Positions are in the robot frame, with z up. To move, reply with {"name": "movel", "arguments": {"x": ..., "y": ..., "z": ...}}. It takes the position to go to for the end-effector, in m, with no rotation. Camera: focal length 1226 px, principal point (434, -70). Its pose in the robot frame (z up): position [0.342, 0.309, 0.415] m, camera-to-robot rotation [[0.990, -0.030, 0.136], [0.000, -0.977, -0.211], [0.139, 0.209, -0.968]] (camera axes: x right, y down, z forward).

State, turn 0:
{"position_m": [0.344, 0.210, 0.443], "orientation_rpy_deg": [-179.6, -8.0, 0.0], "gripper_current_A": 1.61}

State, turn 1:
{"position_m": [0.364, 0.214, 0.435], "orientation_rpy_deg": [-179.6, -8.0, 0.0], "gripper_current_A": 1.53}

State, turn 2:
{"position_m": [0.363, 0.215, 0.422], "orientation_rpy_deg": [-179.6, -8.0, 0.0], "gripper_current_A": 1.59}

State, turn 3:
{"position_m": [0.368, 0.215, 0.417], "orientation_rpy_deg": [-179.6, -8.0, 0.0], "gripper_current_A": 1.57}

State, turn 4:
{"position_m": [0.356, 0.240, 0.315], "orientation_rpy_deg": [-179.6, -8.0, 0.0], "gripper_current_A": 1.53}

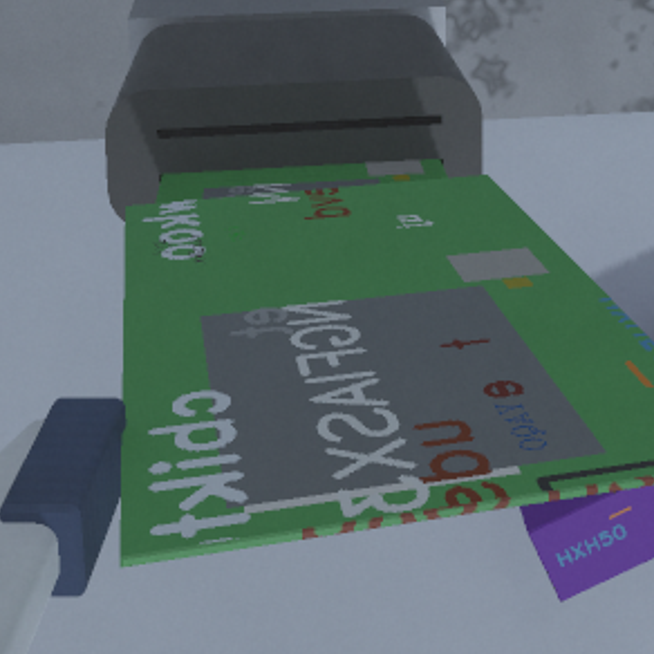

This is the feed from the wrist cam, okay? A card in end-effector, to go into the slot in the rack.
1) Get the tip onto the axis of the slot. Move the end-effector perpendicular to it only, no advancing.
{"name": "movel", "arguments": {"x": 0.356, "y": 0.233, "z": 0.316}}

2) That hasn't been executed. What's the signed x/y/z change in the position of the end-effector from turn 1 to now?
[-0.008, 0.026, -0.120]
